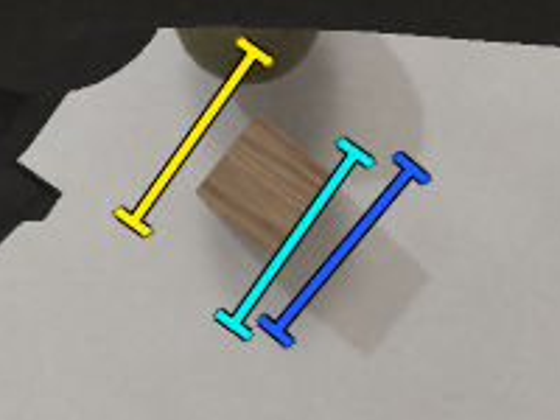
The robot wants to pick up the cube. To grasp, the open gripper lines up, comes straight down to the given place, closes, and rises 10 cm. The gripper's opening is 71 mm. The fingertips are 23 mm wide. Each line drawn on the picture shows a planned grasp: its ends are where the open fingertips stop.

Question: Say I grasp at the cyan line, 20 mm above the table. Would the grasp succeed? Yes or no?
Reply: Yes
